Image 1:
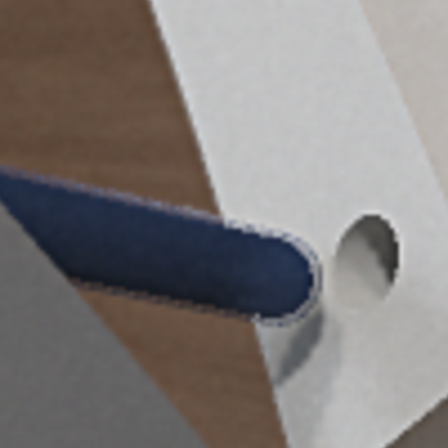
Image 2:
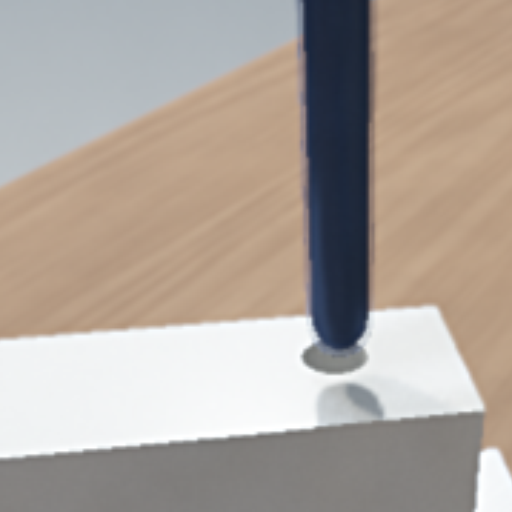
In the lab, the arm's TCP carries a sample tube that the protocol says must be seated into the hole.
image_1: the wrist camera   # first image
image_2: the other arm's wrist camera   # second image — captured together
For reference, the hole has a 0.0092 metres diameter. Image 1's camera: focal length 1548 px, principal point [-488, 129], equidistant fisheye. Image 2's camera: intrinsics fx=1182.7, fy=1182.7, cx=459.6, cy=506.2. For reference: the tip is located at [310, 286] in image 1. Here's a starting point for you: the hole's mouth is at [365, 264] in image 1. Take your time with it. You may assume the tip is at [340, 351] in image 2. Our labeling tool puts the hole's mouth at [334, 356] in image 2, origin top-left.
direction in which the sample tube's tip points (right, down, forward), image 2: [-0.05, 0.78, 0.62]

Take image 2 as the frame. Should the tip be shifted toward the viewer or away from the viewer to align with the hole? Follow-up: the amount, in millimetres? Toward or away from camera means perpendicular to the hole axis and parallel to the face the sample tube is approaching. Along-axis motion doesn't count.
4.3 mm away

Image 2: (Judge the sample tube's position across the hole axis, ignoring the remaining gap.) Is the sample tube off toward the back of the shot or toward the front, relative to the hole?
Toward the front
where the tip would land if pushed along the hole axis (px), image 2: [340, 373]
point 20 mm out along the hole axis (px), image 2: [332, 219]
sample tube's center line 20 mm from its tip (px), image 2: [338, 207]
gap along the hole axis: 3.5 mm
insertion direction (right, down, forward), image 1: [0.96, 0.20, 0.18]
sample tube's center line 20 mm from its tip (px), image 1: [141, 249]
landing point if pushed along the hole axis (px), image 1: [336, 291]
